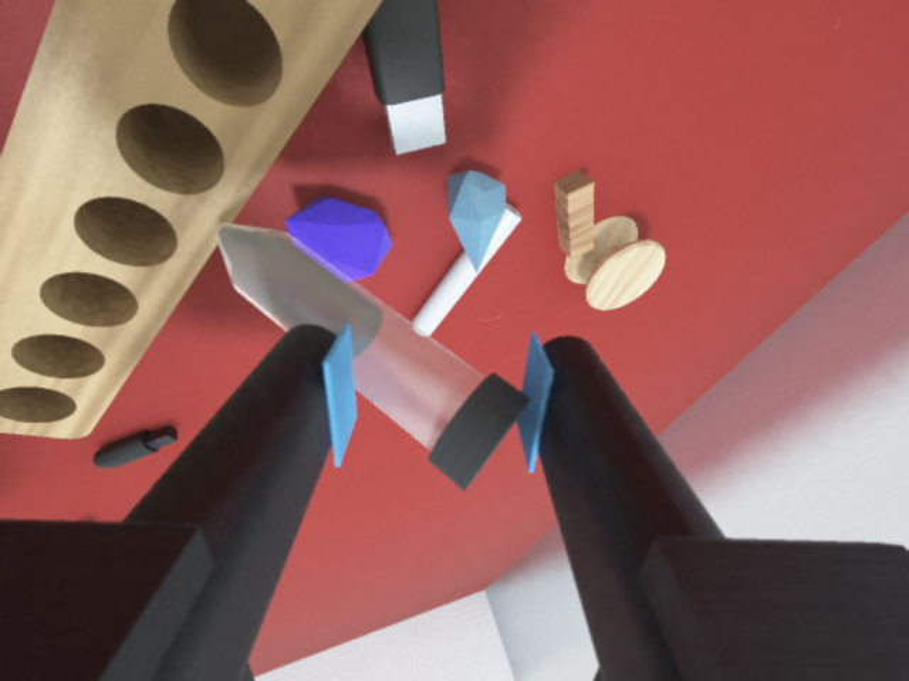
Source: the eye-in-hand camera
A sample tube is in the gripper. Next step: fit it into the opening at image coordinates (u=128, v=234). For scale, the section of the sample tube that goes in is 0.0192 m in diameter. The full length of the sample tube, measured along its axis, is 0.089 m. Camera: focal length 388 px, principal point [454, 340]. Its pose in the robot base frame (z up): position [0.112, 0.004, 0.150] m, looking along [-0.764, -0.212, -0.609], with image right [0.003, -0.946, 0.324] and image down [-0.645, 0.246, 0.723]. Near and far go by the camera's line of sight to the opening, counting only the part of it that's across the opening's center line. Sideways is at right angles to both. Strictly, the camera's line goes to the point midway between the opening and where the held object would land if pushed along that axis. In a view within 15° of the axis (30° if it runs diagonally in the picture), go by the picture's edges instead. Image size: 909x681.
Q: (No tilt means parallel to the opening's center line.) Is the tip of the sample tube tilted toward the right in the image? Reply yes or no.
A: no
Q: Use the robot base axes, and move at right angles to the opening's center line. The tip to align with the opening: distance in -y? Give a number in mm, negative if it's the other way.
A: -22.3
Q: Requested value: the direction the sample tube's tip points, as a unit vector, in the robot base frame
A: [0.16, 0.55, -0.82]
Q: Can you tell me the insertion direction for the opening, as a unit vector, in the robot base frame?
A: [0.00, 0.00, -1.00]
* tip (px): [224, 231]
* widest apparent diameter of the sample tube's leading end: 18 px
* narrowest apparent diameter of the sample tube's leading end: 15 px
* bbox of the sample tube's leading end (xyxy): [215, 223, 232, 239]
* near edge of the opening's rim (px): [132, 199]
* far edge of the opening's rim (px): [124, 265]
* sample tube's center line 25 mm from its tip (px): [287, 280]
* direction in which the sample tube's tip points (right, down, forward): [-0.78, -0.56, 0.26]
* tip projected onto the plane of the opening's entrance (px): [224, 223]
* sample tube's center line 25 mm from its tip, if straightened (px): [219, 292]
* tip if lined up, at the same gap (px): [125, 243]
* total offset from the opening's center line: 22.4 mm
